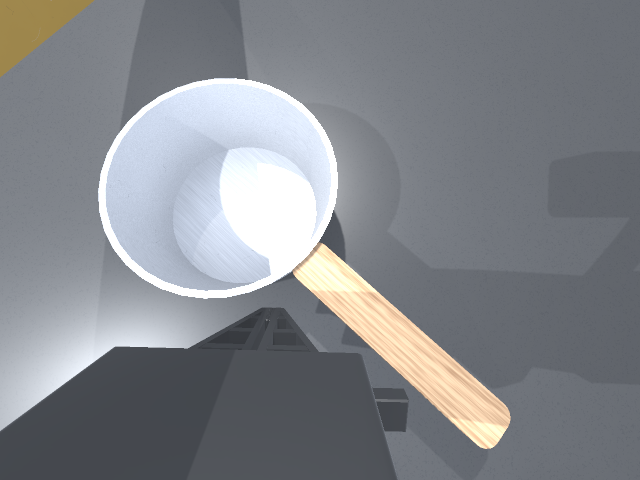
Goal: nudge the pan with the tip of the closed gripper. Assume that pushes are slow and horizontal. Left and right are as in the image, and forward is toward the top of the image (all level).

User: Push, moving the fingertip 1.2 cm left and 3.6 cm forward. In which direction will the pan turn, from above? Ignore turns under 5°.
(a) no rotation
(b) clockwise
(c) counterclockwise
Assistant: a

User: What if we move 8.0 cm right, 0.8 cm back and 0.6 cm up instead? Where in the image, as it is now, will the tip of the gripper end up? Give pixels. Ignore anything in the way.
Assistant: (427, 336)

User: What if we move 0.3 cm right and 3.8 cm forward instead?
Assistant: (280, 250)

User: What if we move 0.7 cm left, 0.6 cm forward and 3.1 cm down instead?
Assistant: (269, 307)
